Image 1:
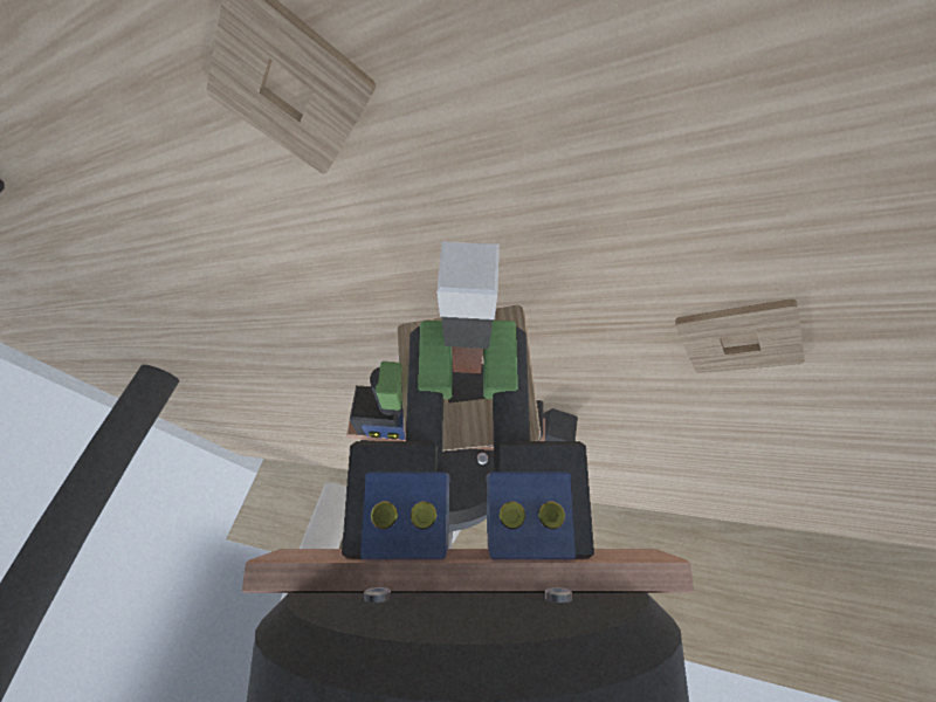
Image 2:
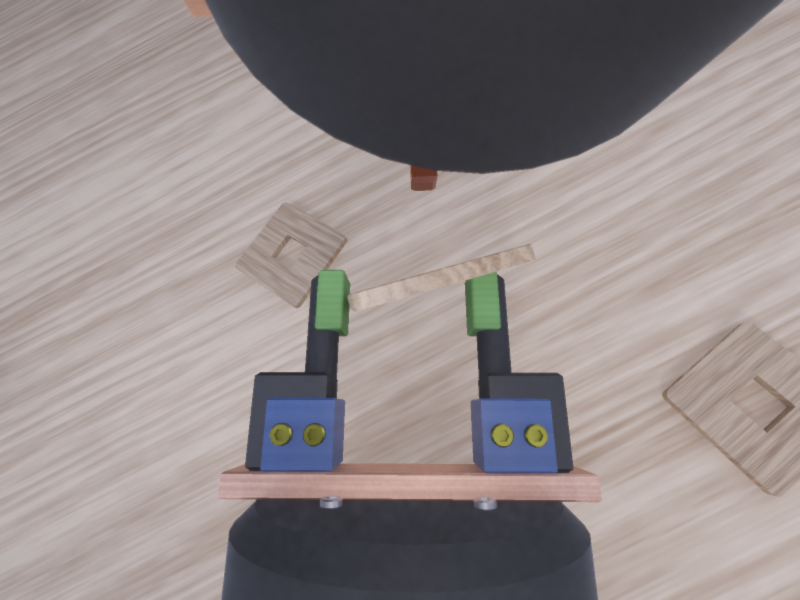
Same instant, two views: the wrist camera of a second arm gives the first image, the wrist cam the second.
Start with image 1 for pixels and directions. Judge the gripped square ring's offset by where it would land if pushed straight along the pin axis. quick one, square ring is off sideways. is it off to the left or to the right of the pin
to the left
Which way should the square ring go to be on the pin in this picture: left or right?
right
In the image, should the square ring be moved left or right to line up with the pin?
Right
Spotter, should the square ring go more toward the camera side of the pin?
Yes
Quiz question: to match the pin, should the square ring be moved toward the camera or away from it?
Toward it
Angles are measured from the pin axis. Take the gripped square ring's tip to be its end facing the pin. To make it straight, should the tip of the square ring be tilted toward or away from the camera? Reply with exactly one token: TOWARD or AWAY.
AWAY
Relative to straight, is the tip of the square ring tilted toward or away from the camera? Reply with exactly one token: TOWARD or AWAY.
TOWARD
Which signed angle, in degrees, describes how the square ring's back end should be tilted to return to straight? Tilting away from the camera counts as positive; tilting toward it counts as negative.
-12.2°
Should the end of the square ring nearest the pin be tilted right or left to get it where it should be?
right
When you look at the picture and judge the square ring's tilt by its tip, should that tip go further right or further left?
The tip should go further right.
